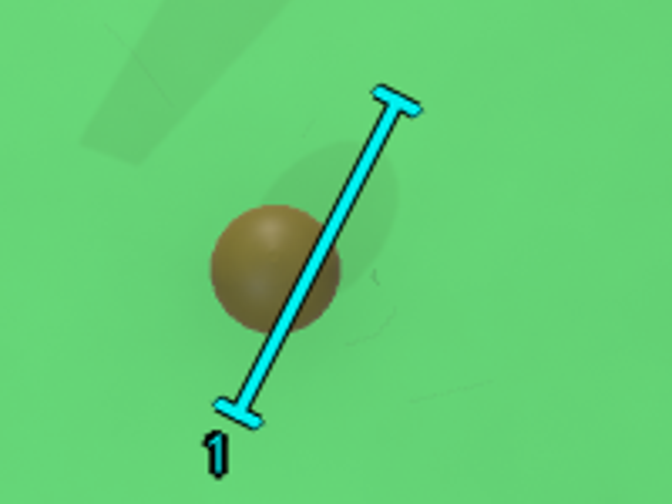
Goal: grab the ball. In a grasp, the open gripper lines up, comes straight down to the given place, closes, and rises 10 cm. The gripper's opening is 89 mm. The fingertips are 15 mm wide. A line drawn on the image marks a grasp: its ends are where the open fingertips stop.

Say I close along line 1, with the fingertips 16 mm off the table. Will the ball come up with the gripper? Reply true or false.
true
